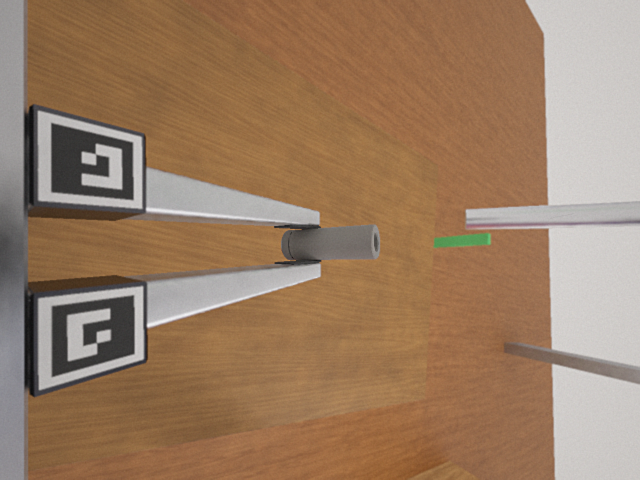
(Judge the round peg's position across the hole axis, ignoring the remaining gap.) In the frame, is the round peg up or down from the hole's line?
It's up from the line in the frame.
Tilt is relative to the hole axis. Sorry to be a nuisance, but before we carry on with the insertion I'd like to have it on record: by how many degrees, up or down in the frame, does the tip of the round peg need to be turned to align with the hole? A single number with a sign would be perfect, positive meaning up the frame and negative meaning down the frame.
-2°
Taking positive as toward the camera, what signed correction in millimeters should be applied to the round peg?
-5 mm
